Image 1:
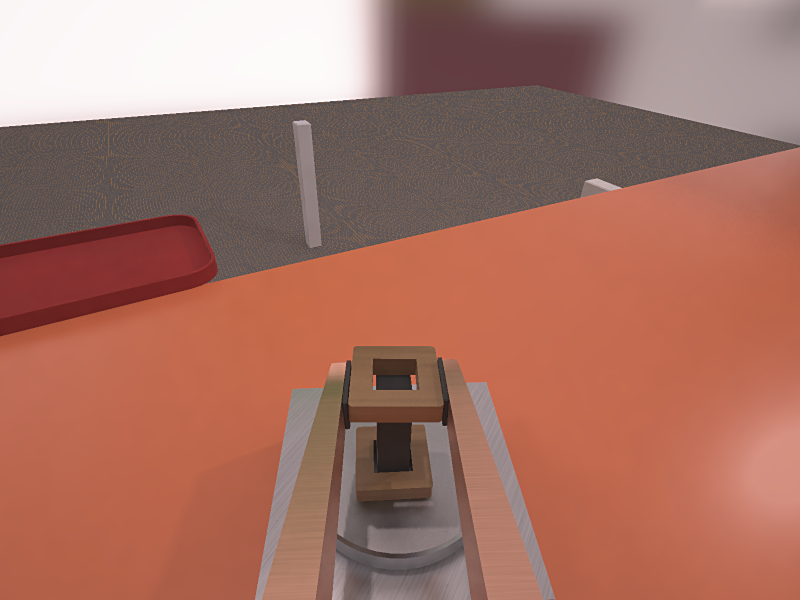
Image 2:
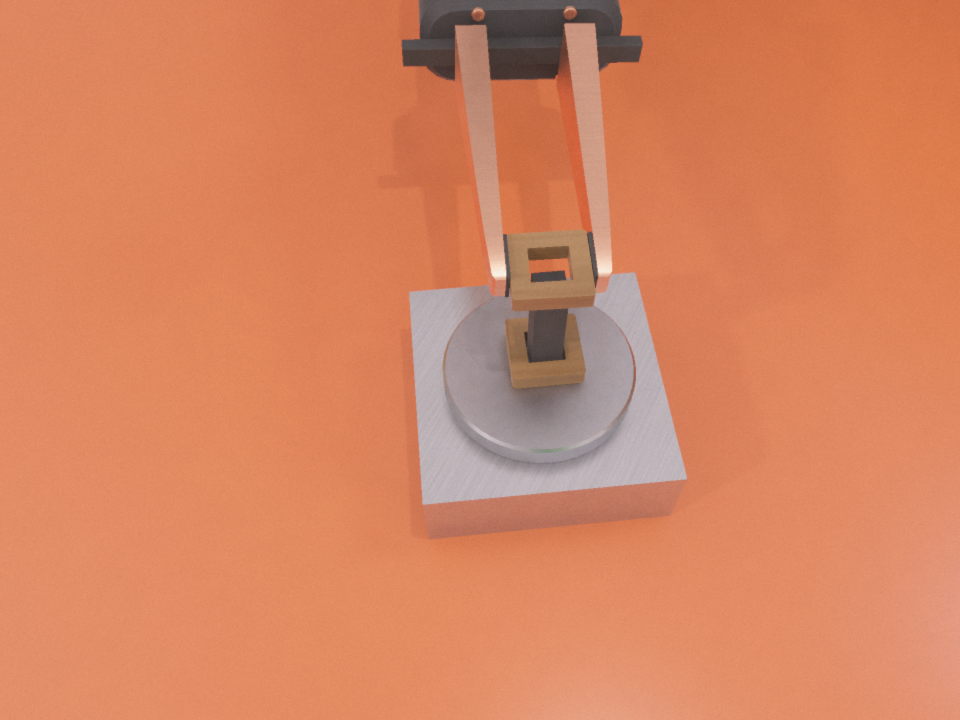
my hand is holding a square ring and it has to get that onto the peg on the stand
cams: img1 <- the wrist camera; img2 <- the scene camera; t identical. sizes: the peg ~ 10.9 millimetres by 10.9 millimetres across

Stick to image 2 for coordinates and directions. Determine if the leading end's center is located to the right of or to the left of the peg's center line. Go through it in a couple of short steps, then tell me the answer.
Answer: Leading end at [549, 276], peg at [550, 284]
Gap along the axis ≈ 0.9 mm
Pushed straight on, it lands at [548, 277]
Its miss has a component of 1.9 px to the left
Scale that way ≈ 3.12 px/mm
Offset = 1.9 / 3.12 = 0.6 mm
So: left

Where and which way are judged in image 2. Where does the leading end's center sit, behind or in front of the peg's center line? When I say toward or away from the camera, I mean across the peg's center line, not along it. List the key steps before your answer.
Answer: Image 2: leading end at [549, 276], peg at [550, 284]
Image 1: leading end at [394, 390], peg at [394, 385]
Let g be the gap along the axis, d the offset away from image 2's camera, and s the offset to the right in image 2
s ≈ -0.6 mm
In image 2 it looks 2.7 mm out along the axis: 0.62 g + 0.79 d = 2.7
In image 1 it looks -1.4 mm out along the axis: 0.69 g - 0.71 d + 0.1 s = -1.4
Solving: g = 0.9 mm, d = 2.7 mm
So: behind

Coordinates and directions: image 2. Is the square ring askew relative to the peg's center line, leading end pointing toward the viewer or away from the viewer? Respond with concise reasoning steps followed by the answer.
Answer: If it were straight, the square ring would be seen about 39° from end-on
It's seen about 36° from end-on
Its top leans 39 - 36 = 3° toward the viewer, so its leading end points away from the viewer
So: away

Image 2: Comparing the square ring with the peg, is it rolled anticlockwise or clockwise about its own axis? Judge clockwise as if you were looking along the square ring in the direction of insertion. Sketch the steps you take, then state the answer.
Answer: Across its leading end, its midline runs from [508, 278] to [589, 273]
Matched to the peg, that would run from [509, 280] to [588, 272]
So it's rolled about 2° clockwise
So: clockwise
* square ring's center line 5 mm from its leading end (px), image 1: [395, 377]
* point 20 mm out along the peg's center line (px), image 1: [395, 335]
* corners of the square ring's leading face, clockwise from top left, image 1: [354, 361], [433, 362], [442, 423], [348, 423]
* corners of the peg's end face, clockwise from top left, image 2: [531, 272], [564, 270], [569, 296], [535, 299]
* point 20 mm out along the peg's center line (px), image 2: [553, 243]
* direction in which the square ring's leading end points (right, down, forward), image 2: [0.02, 0.50, 0.87]
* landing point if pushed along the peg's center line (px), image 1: [394, 392]
